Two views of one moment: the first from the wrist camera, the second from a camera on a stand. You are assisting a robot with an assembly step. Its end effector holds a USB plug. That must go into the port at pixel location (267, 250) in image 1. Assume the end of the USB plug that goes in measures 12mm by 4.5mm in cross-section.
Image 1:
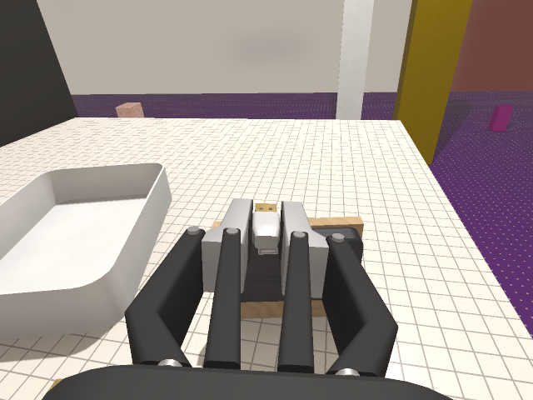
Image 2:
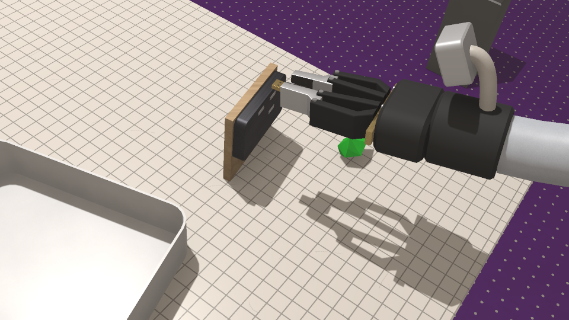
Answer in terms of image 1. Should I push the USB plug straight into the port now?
Not yet. Turn the USB plug 5° counterclockwise, as seen from its back end. Shift the USB plug 1.7 mm right and 42.4 mm farther from the camera. Then slide it straight in.
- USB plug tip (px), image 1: (265, 206)
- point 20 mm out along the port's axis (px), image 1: (267, 272)
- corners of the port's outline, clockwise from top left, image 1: (258, 248), (276, 247), (277, 253), (259, 253)
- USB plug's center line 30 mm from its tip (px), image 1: (266, 240)
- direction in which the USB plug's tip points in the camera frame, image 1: [-0.01, -0.54, 0.84]
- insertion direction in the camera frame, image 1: [0.01, -0.51, 0.86]
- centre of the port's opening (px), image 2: (261, 110)
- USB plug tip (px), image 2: (274, 83)
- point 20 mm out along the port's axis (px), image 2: (278, 117)
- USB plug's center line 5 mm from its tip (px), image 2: (278, 85)
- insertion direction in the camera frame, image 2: [-0.90, -0.38, 0.22]
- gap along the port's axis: 11.1 mm
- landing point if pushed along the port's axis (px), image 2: (264, 79)
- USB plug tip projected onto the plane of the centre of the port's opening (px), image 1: (265, 196)
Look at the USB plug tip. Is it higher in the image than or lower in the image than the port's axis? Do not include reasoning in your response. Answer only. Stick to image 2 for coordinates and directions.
higher
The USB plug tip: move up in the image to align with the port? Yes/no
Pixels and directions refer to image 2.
no
